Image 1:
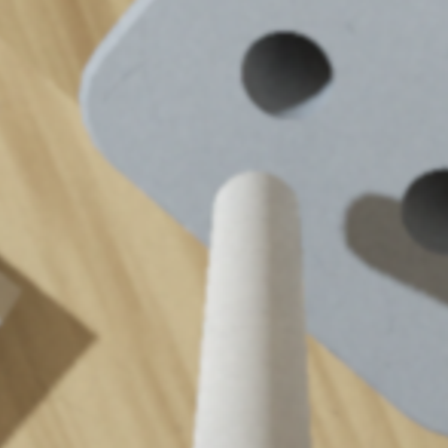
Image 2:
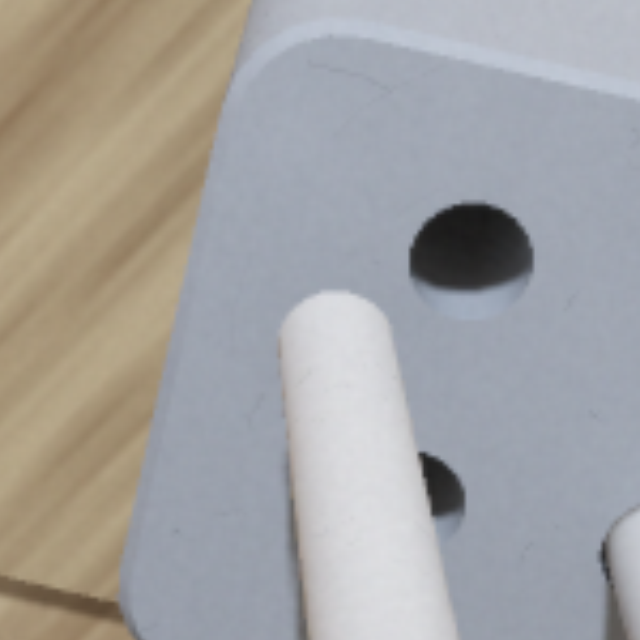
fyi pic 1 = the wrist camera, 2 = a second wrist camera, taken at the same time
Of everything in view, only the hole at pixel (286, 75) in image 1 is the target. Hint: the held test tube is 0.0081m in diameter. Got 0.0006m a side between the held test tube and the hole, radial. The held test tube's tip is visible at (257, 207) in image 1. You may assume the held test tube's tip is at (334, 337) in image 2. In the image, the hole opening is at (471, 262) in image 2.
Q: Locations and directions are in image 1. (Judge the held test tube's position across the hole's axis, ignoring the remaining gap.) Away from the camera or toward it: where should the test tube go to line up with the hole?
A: Toward it
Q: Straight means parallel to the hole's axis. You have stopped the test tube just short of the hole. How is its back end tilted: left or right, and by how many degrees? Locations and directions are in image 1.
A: Right, 8°
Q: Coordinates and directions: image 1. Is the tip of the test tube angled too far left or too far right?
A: Too far left
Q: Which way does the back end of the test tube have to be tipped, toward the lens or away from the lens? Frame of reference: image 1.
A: Away from the lens
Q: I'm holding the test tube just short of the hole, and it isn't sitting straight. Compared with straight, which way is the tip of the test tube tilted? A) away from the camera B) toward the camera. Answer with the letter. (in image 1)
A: A
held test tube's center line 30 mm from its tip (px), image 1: (254, 385)
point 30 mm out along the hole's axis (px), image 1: (231, 215)
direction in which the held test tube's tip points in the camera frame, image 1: [0.07, -0.20, 0.98]
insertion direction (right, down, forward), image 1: [0.23, -0.22, 0.95]
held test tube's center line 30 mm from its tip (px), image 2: (374, 585)
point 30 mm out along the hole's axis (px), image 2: (500, 424)
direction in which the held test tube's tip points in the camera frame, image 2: [-0.08, -0.30, 0.95]
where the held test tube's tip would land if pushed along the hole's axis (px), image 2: (335, 300)
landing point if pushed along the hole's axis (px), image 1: (269, 173)
